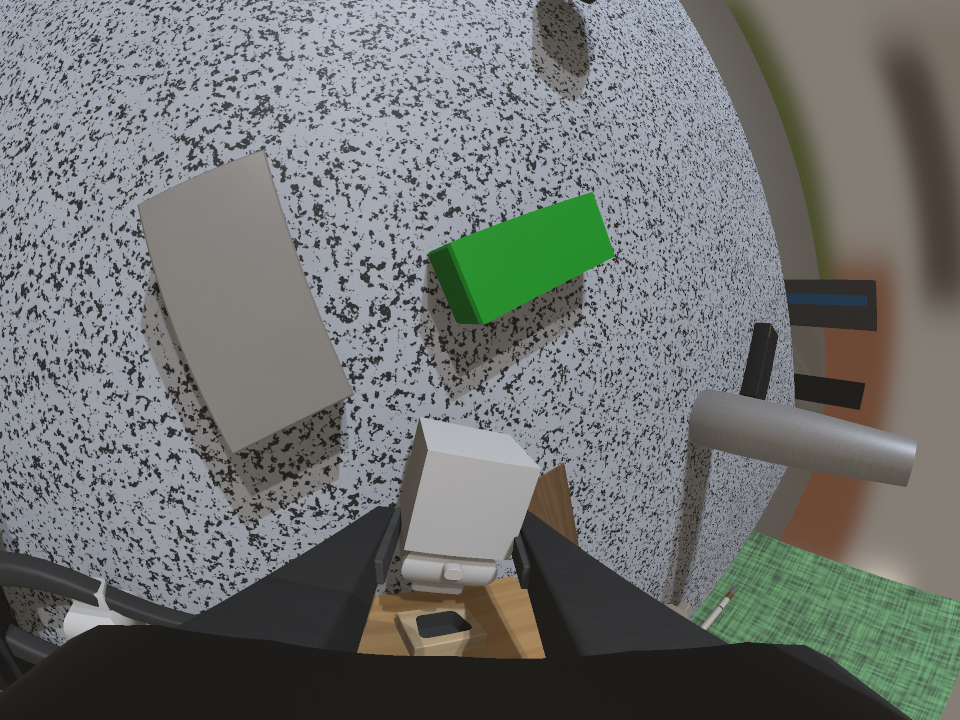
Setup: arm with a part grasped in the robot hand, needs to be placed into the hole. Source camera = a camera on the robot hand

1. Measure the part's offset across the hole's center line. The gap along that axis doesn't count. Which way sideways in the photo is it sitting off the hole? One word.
left
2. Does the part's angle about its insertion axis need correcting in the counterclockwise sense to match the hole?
Yes.
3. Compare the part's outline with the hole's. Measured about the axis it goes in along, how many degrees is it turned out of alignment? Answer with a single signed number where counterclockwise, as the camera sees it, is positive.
-14 degrees
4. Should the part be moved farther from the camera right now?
No
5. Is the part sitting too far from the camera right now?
Yes
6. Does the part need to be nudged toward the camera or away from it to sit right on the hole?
Toward it
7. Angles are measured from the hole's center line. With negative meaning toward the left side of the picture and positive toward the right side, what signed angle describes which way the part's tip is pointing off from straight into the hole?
-7°
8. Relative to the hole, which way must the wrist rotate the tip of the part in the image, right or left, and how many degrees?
Right, 7 degrees
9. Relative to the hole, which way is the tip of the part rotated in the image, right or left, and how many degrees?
Left, 7 degrees
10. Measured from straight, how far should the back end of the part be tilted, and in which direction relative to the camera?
2°, away from the camera
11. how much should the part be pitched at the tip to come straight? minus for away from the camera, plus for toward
+2°
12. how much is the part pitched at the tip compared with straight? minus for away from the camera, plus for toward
-2°
